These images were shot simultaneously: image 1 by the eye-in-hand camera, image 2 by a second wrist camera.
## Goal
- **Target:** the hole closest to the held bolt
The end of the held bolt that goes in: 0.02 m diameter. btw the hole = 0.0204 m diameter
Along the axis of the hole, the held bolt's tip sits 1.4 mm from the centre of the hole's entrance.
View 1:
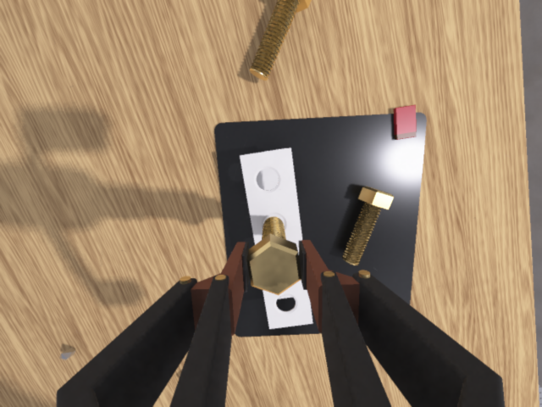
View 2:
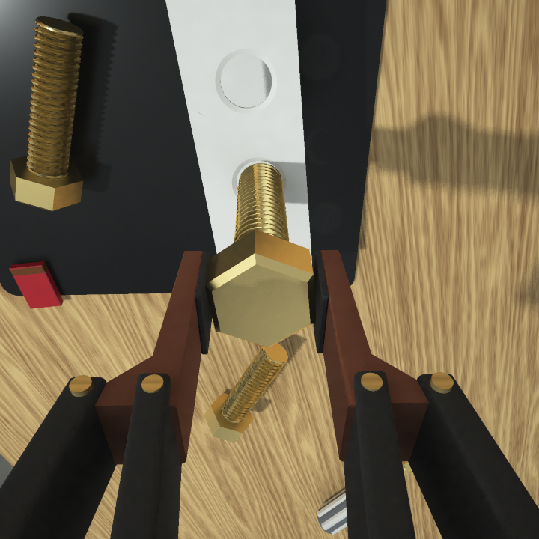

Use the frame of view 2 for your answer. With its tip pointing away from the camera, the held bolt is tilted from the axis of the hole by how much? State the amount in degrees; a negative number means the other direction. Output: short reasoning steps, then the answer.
If it were straight, the held bolt would be seen about 24° from end-on
It's seen about 25° from end-on
Its tail end leans 25 - 24 = 1° away from the camera, so its tip points towards the camera
So: -1
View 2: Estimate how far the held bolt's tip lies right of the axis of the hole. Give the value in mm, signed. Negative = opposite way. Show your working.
Tip at (260, 183), hole at (259, 183)
Gap along the axis ≈ 1.4 mm
Pushed straight in, it lands at (260, 181)
Its miss has a component of 1.3 px right
Scale that way ≈ 2.25 px/mm
Offset = 1.3 / 2.25 = 0.6 mm
So: 0.6
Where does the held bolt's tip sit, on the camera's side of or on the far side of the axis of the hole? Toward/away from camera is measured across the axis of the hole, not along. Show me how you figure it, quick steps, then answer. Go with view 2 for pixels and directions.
View 2: tip at (260, 183), hole at (259, 183)
View 1: tip at (273, 226), hole at (274, 224)
Let g be the gap along the axis, d the offset away from view 2's camera, and s the offset to the right in view 2
s ≈ 0.6 mm
In view 2 it looks -0.2 mm out along the axis: 0.41 g + 0.91 d = -0.2
In view 1 it looks 1.3 mm out along the axis: 0.31 g - 0.95 d - 0.02 s = 1.3
Solving: g = 1.5 mm, d = -0.9 mm
So: camera's side
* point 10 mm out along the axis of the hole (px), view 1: (274, 228)
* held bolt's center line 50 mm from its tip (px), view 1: (273, 246)
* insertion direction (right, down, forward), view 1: [0.00, -0.22, 0.98]
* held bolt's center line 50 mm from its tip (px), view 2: (261, 243)
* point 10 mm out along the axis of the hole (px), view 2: (259, 193)
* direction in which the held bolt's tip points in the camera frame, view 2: [-0.02, -0.58, 0.82]
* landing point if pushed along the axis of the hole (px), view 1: (273, 225)
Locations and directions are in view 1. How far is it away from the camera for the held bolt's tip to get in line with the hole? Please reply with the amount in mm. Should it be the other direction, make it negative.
-0.9
